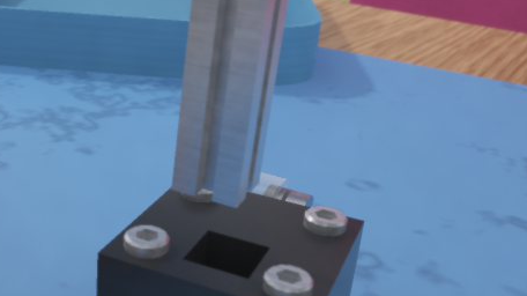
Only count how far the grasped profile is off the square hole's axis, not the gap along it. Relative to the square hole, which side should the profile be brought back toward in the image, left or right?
Right
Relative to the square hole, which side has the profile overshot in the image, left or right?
Left
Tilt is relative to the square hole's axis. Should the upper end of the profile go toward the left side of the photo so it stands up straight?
Yes
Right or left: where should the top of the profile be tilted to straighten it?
left
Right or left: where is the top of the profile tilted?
right
